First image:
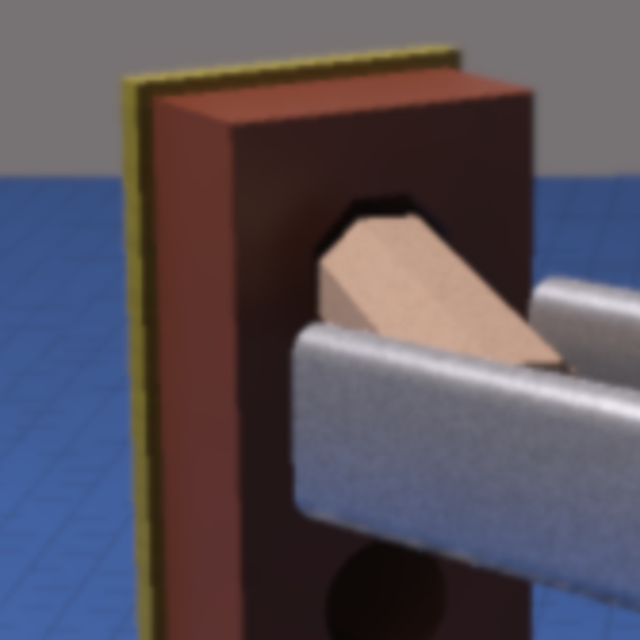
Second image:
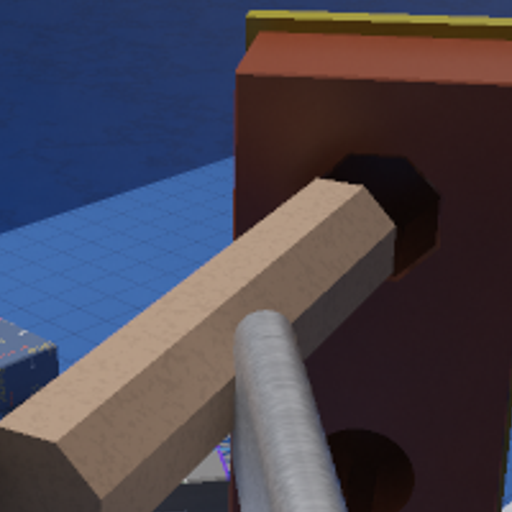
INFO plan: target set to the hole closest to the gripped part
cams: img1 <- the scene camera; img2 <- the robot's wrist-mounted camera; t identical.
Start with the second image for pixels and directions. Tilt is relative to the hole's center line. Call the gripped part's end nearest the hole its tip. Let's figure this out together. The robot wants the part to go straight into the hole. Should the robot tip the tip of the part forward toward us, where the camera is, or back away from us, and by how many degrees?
Back away from us, 3 degrees.
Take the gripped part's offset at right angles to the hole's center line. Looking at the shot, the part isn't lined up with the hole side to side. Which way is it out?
Left
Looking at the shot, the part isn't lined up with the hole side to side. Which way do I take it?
Right
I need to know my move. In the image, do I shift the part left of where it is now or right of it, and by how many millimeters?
Right of it, 4.3 mm
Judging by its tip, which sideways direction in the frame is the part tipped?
Right
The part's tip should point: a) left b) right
a
